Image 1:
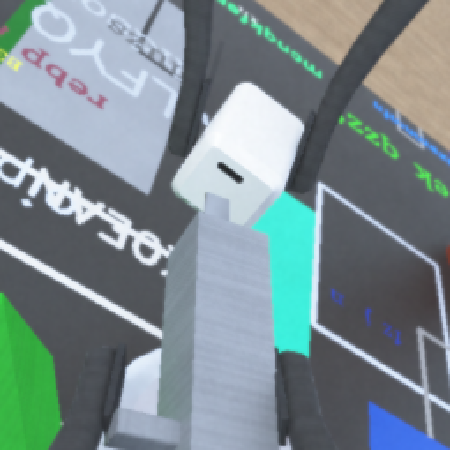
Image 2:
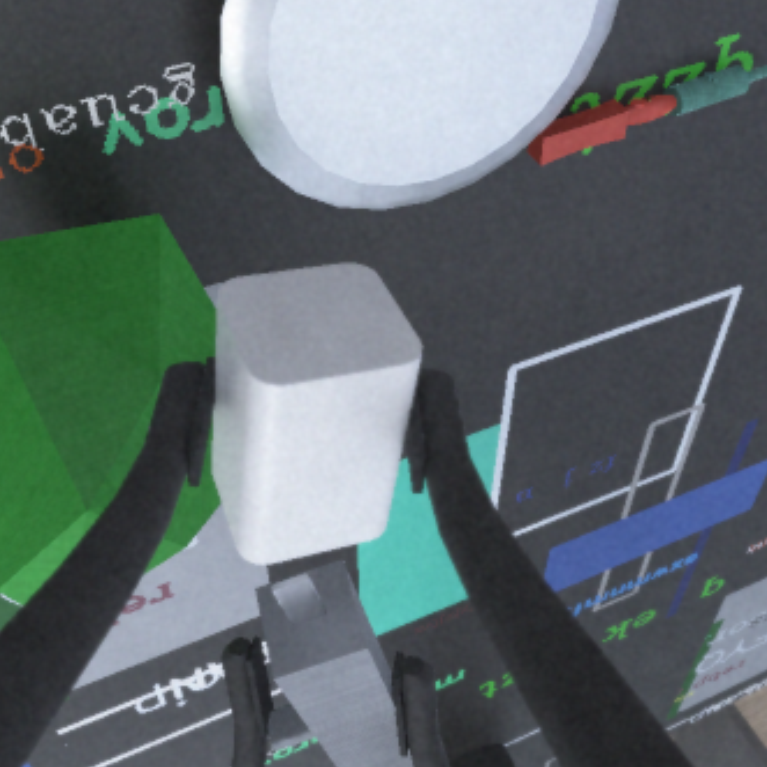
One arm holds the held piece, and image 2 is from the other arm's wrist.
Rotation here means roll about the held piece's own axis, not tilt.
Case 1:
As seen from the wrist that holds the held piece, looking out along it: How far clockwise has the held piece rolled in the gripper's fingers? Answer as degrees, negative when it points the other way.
24
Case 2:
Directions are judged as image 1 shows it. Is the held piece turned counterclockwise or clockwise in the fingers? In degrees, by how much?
24° clockwise
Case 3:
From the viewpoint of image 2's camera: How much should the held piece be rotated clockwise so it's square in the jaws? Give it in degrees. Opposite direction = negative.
24
